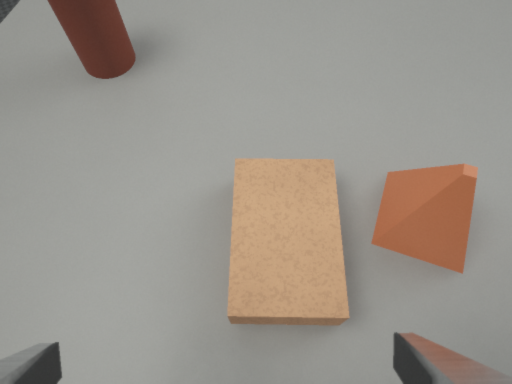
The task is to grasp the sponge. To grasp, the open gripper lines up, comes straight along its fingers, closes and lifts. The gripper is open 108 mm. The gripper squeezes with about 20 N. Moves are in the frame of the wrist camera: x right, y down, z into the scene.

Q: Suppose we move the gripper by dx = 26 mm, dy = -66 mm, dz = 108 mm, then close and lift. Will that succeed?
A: Yes.

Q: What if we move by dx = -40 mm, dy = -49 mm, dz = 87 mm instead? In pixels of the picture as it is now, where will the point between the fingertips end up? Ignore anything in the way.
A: (168, 199)

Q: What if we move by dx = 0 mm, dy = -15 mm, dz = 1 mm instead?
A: (226, 307)

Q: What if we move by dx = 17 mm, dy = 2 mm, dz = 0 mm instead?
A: (279, 359)

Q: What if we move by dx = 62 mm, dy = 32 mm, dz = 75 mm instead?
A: (356, 352)
